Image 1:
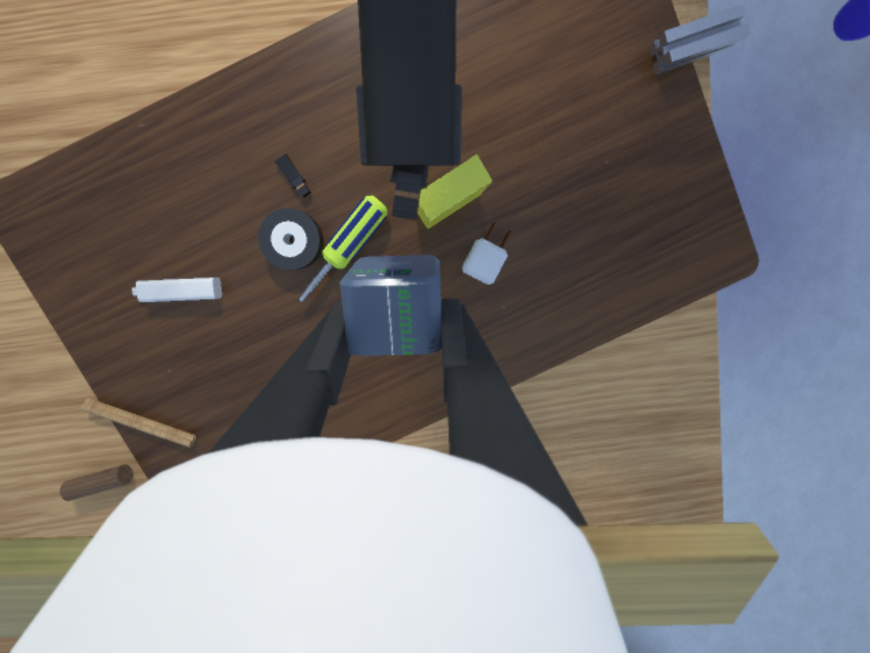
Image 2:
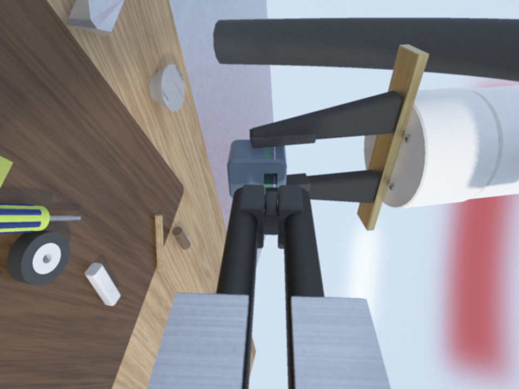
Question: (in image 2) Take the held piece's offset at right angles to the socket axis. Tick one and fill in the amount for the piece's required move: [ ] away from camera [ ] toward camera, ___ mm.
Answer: Away from camera, 2.8 mm
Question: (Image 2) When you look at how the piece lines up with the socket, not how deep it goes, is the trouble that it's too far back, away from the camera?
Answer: No
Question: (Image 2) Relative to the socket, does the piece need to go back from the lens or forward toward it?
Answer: Back from the lens, 2.8 mm.
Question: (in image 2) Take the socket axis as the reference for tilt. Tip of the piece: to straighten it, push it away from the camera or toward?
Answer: Toward
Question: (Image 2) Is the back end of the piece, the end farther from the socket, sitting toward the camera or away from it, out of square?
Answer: Toward the camera
